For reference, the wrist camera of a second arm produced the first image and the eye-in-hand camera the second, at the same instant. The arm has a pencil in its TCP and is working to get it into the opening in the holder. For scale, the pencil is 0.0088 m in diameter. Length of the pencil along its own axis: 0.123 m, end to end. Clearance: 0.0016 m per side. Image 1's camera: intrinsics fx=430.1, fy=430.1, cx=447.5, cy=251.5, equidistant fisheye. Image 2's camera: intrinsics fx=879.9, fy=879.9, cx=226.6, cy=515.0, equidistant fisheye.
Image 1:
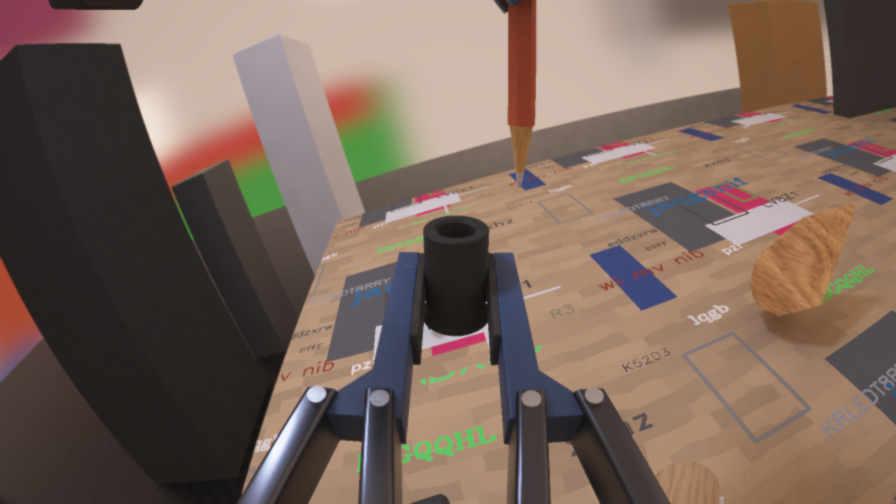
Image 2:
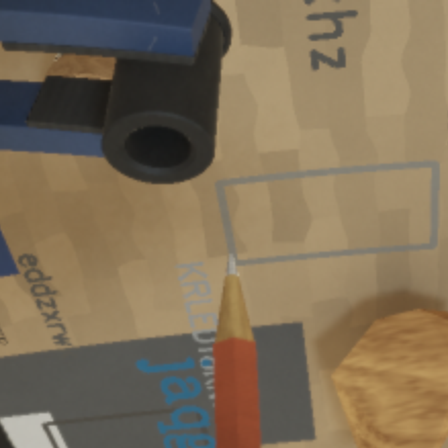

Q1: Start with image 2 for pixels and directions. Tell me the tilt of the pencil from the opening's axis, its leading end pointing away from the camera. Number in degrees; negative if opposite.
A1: 1

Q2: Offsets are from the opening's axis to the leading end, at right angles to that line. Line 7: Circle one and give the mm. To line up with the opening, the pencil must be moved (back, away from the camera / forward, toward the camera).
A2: Forward, toward the camera, 19.0 mm

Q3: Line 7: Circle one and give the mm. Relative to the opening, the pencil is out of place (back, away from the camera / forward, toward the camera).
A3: Back, away from the camera, 19.0 mm

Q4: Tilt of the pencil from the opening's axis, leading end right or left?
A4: left

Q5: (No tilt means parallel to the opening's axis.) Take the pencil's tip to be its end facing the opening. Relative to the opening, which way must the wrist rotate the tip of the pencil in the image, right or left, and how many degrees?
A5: Right, 5 degrees

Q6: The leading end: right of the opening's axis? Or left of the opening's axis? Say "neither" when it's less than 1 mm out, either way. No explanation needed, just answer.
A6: right

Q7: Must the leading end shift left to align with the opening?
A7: yes

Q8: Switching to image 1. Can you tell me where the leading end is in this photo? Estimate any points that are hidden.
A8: (519, 187)

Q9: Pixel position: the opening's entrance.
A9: (456, 228)

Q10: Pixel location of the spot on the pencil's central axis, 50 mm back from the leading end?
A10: (522, 30)

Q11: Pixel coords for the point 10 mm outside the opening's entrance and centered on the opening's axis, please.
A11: (456, 197)

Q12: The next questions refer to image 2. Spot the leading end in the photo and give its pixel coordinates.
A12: (230, 255)

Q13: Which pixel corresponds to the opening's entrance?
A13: (157, 151)

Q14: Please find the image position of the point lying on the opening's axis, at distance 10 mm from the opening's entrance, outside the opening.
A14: (152, 195)

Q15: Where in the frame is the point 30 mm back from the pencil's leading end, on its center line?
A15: (236, 397)

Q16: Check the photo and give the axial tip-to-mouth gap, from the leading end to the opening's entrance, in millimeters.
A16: 8.7 mm

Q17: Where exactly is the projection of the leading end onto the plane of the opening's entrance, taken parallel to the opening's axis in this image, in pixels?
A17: (233, 219)

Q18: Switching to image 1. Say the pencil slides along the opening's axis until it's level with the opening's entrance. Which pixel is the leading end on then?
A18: (517, 211)
